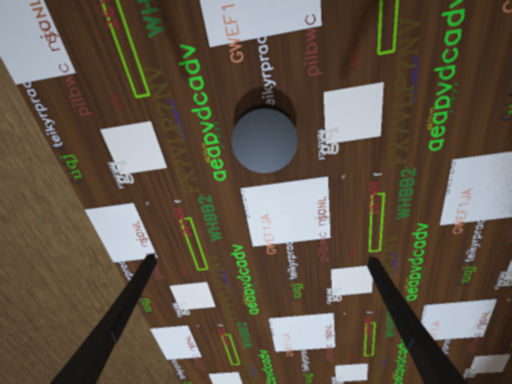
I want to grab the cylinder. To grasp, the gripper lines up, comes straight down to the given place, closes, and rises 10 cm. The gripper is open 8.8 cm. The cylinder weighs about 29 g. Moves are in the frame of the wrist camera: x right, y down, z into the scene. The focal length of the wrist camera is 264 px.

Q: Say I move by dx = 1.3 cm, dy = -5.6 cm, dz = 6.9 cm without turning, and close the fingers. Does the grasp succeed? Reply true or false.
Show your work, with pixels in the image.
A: Open fingertips: [213, 150] and [343, 151]
Their height above the table: 2.4 cm
Way in: clear.
Between the pads: nothing. They close 0.3 cm short of it.
Answer: false

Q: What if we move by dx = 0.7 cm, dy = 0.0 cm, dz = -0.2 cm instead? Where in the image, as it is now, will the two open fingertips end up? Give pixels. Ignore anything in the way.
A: [170, 259] and [387, 262]
